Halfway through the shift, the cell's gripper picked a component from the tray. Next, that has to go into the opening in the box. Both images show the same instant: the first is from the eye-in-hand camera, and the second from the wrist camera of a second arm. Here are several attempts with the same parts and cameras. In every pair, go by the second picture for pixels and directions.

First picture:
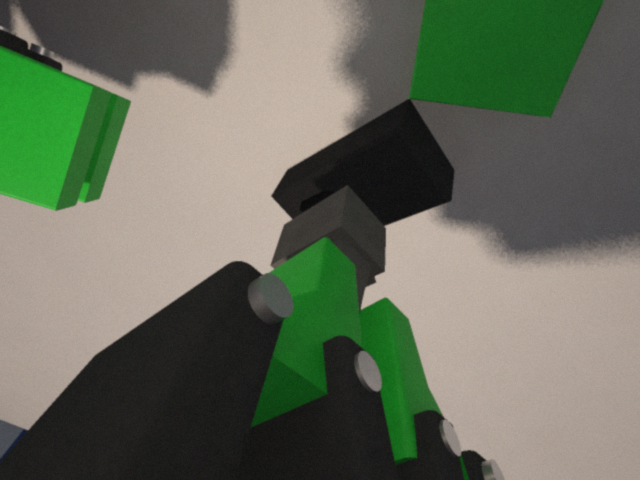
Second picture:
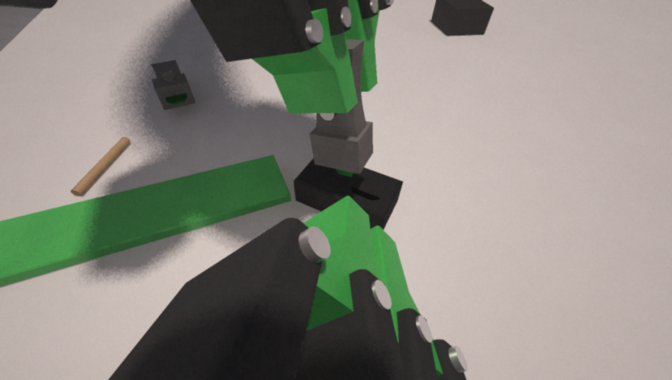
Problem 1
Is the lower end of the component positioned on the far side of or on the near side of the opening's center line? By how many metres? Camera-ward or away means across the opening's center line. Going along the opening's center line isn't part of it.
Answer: 0.0041 m to the far side
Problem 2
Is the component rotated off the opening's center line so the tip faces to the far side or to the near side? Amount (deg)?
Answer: 5 deg to the near side
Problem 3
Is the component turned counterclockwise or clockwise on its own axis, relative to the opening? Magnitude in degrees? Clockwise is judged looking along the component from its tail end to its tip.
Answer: 2 deg counterclockwise
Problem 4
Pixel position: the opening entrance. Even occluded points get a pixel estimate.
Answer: (363, 194)
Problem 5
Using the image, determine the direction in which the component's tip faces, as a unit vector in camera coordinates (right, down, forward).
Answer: [0.09, 0.75, 0.66]

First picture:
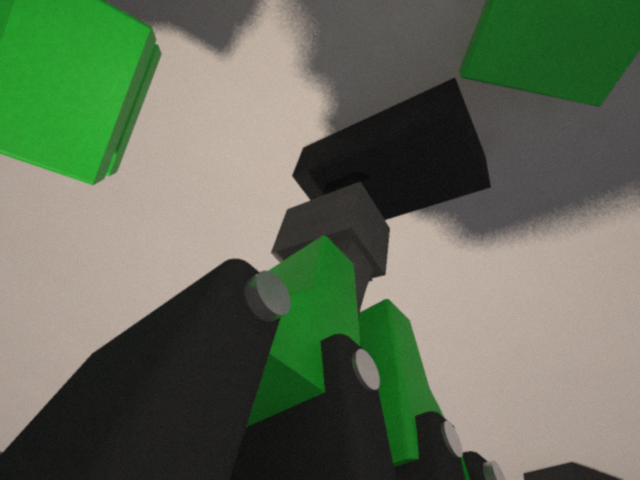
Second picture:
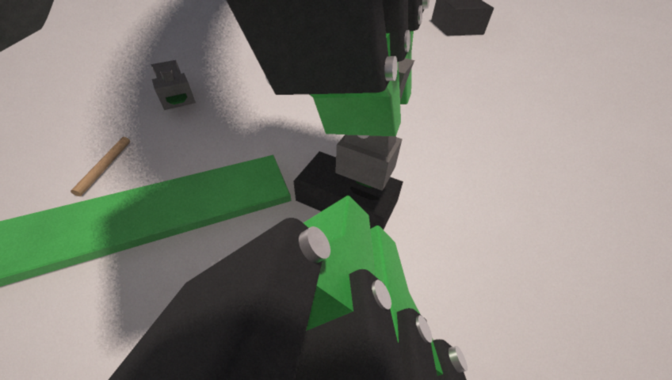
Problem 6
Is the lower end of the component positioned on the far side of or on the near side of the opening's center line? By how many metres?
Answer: 0.0002 m to the far side
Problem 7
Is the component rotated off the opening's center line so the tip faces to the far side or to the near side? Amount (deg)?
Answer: 0 deg
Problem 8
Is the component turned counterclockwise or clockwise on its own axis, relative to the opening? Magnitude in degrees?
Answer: 0 deg
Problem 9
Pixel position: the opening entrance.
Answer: (363, 194)
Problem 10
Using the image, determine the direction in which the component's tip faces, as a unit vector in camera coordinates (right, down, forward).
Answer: [-0.03, 0.67, 0.74]

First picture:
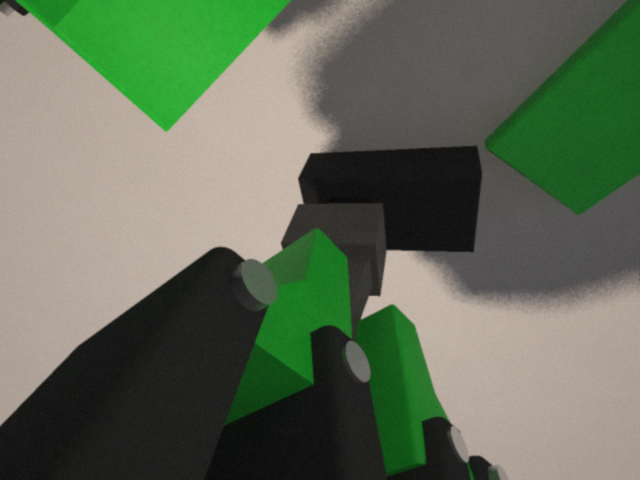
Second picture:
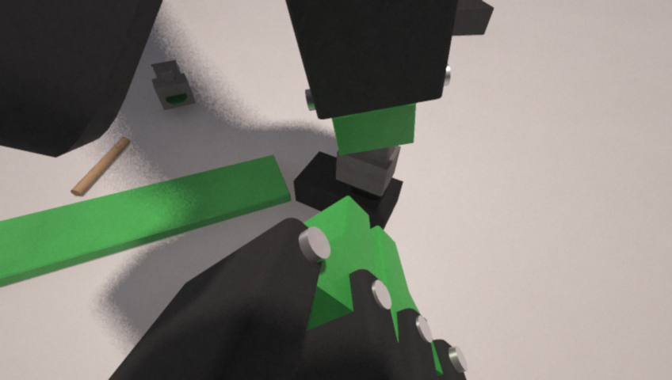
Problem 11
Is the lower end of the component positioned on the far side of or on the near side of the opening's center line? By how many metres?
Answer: 0.0003 m to the far side
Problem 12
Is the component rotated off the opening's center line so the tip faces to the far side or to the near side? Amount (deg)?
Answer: 0 deg
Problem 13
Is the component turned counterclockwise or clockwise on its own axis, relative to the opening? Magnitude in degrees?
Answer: 0 deg
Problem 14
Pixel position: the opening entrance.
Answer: (363, 194)
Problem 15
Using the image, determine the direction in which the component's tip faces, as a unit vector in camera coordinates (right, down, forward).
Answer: [-0.03, 0.67, 0.74]

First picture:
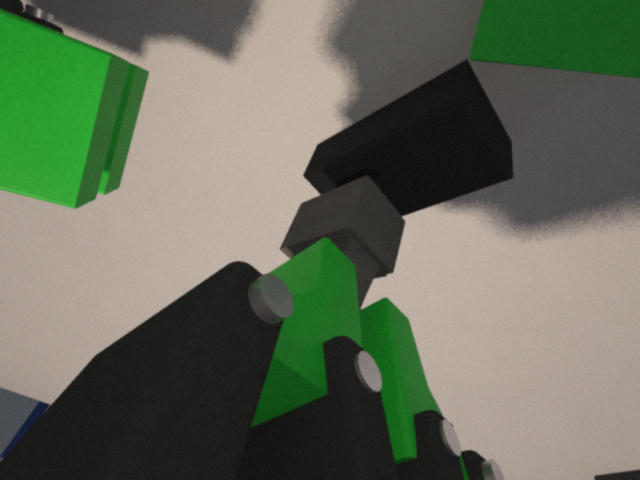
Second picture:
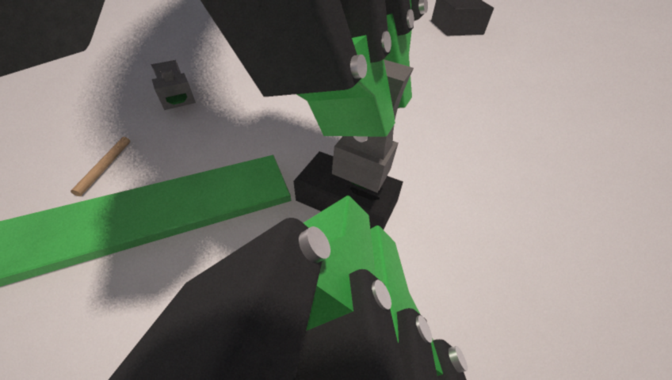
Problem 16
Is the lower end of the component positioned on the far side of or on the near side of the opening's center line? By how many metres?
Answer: 0.0010 m to the far side
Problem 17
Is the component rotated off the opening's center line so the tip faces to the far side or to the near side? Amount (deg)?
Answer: 1 deg to the far side
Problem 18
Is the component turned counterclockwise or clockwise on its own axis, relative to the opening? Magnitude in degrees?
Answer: 0 deg
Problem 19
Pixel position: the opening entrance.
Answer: (363, 194)
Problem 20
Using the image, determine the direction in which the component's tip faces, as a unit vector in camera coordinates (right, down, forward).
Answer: [-0.07, 0.66, 0.75]

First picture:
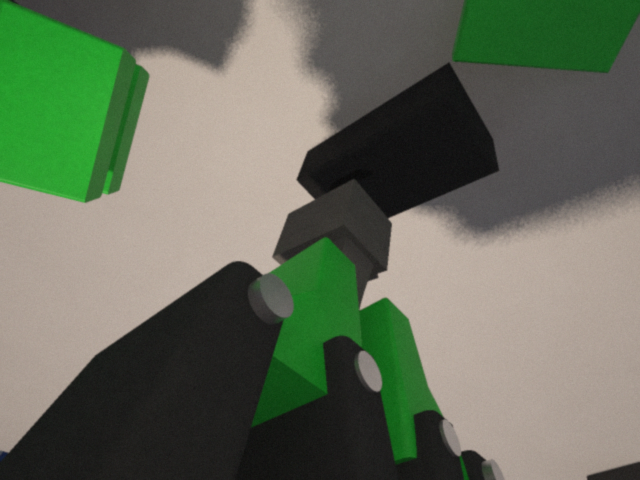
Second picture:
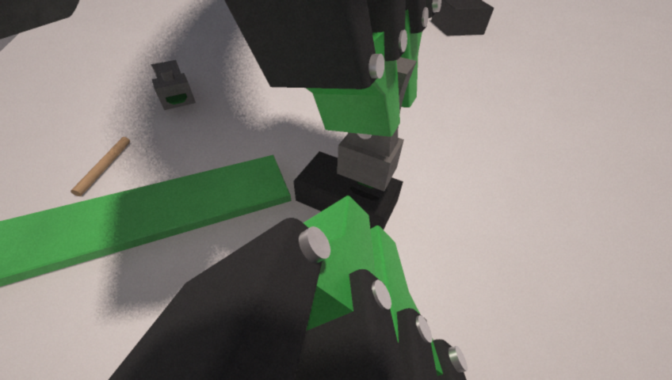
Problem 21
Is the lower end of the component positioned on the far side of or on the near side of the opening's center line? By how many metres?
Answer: 0.0000 m
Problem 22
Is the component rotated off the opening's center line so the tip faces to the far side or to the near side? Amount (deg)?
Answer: 0 deg
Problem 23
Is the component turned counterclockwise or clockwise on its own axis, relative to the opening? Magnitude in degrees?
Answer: 0 deg
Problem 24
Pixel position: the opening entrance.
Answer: (363, 194)
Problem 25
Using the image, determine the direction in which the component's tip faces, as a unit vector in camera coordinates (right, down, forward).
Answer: [-0.03, 0.67, 0.74]

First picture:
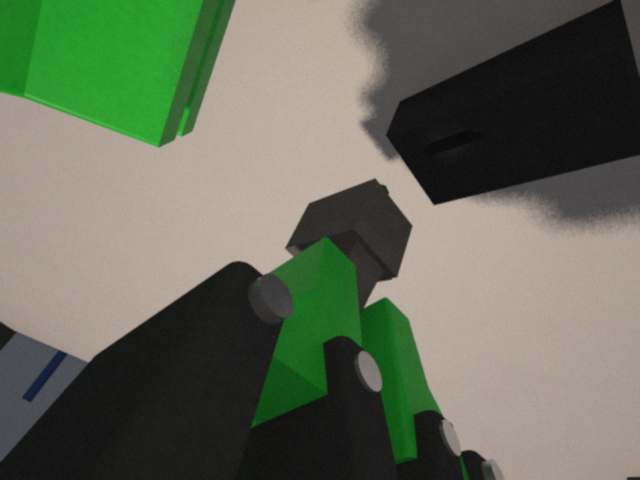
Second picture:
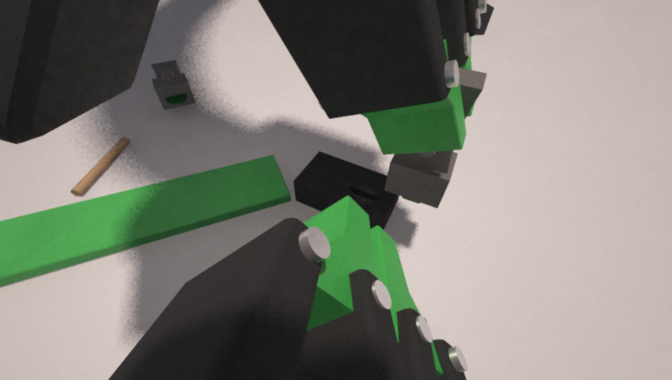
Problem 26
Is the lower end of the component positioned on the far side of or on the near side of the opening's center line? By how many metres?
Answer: 0.0032 m to the near side
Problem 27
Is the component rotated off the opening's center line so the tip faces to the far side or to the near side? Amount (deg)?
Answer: 1 deg to the far side
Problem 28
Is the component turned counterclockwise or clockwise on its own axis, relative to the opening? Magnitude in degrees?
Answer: 2 deg counterclockwise
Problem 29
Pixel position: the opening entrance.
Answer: (363, 194)
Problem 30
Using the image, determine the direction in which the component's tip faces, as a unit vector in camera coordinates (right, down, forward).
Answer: [-0.01, 0.66, 0.75]
